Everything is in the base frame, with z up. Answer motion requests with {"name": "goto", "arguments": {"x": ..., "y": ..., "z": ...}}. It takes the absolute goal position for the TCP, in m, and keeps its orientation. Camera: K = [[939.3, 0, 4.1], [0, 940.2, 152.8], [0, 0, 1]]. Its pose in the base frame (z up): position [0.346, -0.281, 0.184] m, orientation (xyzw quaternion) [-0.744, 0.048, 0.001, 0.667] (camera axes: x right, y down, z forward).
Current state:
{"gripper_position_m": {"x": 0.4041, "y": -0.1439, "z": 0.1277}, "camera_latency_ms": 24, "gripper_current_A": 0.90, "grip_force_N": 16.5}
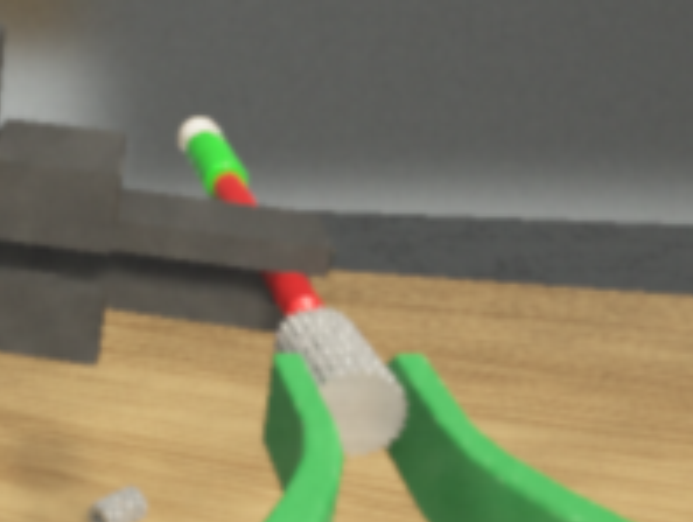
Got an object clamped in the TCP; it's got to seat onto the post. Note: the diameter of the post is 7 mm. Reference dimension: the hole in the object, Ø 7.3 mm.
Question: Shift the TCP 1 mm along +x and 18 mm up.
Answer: {"name": "goto", "arguments": {"x": 0.4051, "y": -0.1439, "z": 0.1457}}
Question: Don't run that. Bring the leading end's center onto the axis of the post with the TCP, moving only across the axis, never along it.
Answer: {"name": "goto", "arguments": {"x": 0.4075, "y": -0.1435, "z": 0.1249}}
